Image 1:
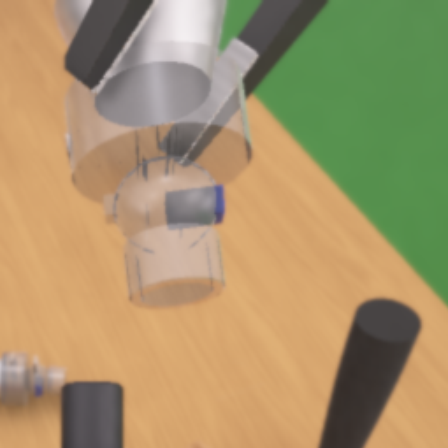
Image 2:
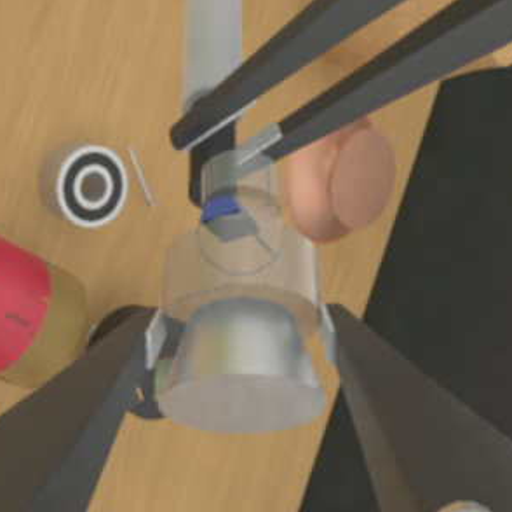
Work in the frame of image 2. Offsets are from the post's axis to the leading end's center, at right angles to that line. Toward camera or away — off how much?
21.4 mm toward the camera.

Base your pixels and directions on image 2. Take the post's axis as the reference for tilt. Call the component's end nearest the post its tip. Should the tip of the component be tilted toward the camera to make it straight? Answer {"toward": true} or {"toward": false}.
{"toward": false}

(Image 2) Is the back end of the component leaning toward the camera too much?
No

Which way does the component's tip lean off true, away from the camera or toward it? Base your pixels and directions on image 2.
Toward

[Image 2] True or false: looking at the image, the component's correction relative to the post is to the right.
False

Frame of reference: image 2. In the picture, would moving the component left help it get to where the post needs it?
Yes

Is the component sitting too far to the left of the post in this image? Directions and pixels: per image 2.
No
